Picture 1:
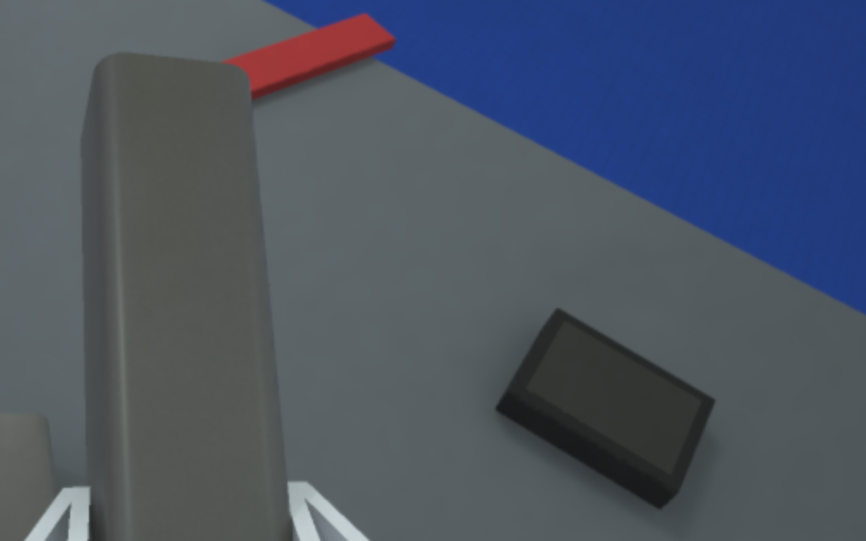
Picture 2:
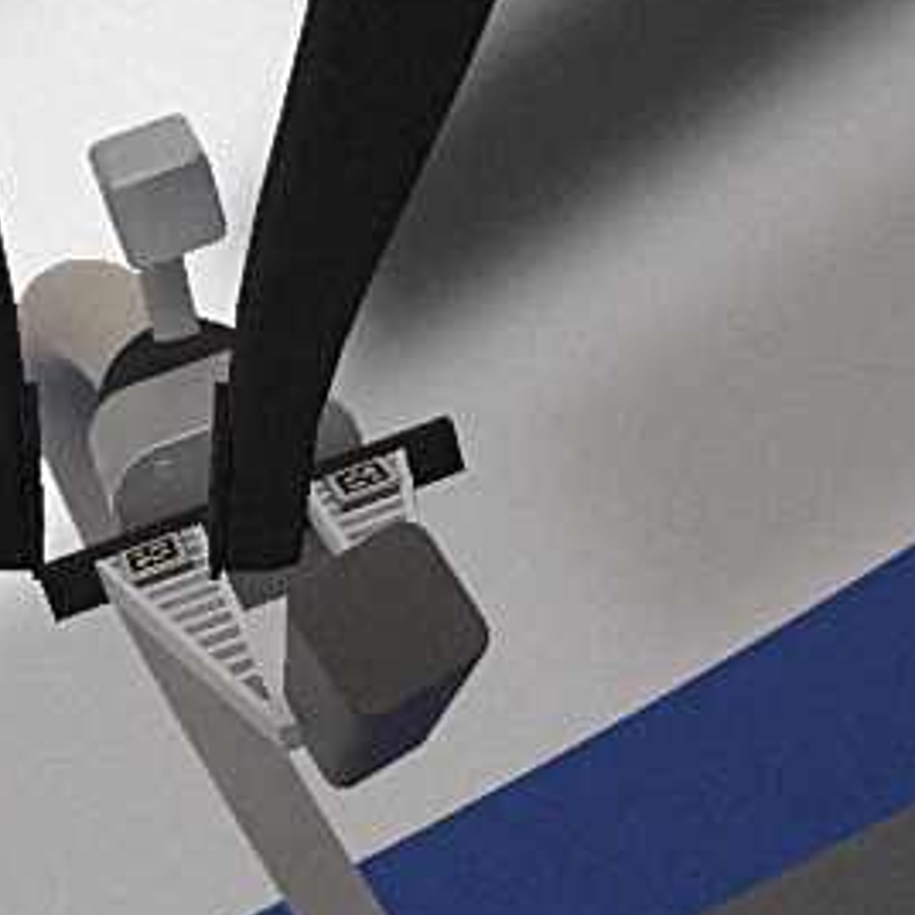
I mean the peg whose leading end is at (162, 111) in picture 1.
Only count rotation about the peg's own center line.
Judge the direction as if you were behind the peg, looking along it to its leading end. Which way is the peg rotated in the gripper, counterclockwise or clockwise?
clockwise

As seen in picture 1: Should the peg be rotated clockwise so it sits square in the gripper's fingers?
no

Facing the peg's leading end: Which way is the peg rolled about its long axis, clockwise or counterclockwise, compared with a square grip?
counterclockwise

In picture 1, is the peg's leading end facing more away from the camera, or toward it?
away
